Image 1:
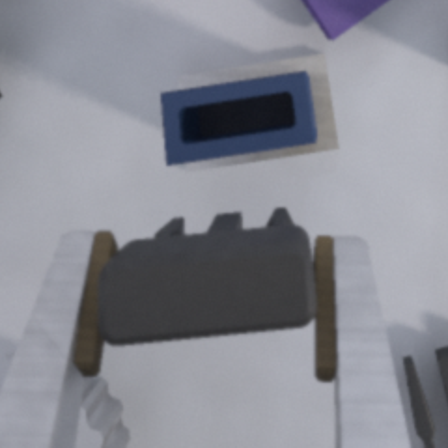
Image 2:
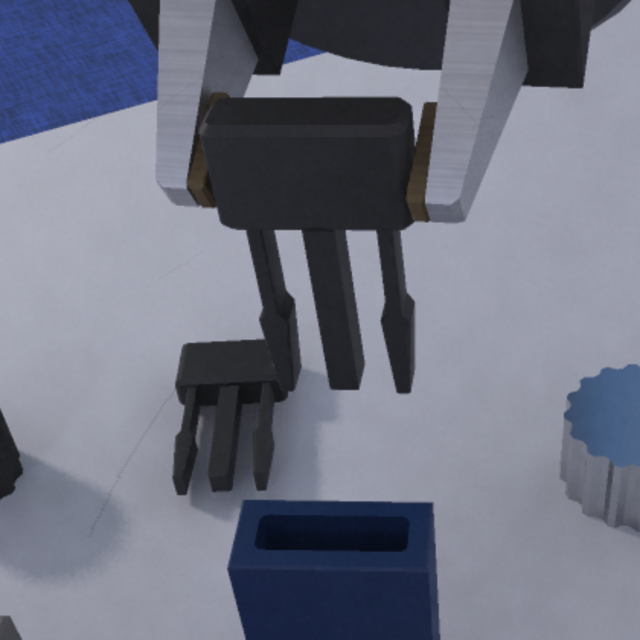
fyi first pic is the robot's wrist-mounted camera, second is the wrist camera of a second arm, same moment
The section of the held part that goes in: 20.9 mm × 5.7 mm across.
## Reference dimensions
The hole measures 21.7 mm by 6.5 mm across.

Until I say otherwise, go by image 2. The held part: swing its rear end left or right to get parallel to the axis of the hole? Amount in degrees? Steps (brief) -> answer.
Tip at (348, 379)
30 mm back along its center line: (319, 200)
If it were straight, that would be at (327, 202)
The difference has a component of 7.9 px left
At about 8.02 px/mm, that's 7.9 / 8.02 = 1.0 mm
Its rear end leans asin(1.0 / 30) = 2° that way, so its tip points right
Answer: 2° right
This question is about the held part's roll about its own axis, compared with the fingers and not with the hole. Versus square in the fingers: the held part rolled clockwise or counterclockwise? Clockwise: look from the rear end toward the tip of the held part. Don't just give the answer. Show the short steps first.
Across its tip, its midline runs from (284, 377) to (413, 380)
Square in the fingers, that would run from (285, 373) to (411, 385)
So it's rolled about 6° counterclockwise
Answer: Counterclockwise
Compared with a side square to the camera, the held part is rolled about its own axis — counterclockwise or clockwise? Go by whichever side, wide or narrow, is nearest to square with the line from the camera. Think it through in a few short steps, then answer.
Across its tip, its midline runs from (284, 377) to (413, 380)
Square to the camera, that would run from (282, 389) to (412, 368)
So it's rolled about 15° clockwise
Answer: Clockwise
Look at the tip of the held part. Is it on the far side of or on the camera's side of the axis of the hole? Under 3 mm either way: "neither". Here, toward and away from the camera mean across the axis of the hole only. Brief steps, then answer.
Tip at (348, 379), hole at (332, 532)
Gap along the axis ≈ 14.4 mm
Pushed straight in, it lands at (356, 448)
Its miss has a component of 79.8 px away from the camera
Scale that way ≈ 5.01 px/mm
Offset = 79.8 / 5.01 = 15.9 mm
Answer: Far side
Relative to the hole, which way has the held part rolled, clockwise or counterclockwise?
Clockwise
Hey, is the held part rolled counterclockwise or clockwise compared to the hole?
Clockwise
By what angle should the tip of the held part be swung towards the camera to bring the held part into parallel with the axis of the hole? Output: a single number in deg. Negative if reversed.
-1
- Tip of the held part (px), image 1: (230, 231)
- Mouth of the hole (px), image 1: (236, 117)
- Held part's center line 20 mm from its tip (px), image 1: (221, 256)
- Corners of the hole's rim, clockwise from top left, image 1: (177, 108), (291, 90), (297, 127), (181, 145)
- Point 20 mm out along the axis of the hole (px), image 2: (317, 433)
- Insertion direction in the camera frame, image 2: [0.02, 0.72, 0.70]
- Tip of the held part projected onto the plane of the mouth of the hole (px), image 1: (238, 218)
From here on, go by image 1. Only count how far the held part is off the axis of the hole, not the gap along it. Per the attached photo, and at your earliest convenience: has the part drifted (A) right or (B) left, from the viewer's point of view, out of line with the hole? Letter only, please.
A
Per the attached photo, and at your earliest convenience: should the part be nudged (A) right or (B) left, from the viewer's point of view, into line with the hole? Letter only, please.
B
